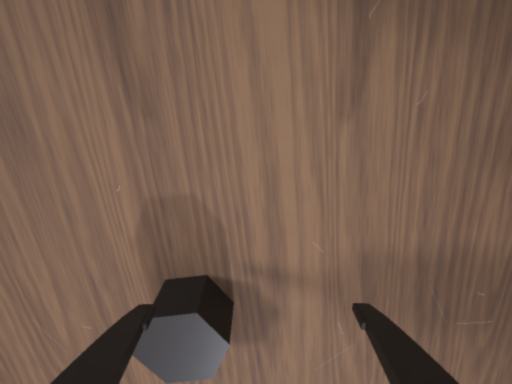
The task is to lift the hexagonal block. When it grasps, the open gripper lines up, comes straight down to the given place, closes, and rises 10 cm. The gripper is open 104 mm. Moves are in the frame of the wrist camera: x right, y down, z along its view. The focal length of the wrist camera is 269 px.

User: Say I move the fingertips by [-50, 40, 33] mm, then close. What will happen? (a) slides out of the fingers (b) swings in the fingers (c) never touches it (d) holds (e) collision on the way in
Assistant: d

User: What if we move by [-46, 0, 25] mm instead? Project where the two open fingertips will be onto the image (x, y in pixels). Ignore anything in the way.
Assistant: [98, 289] and [264, 288]

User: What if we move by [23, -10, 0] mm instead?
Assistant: [200, 288] and [396, 287]

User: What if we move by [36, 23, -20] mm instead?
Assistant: [219, 375] and [446, 374]

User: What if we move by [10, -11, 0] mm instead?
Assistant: [175, 285] and [371, 285]
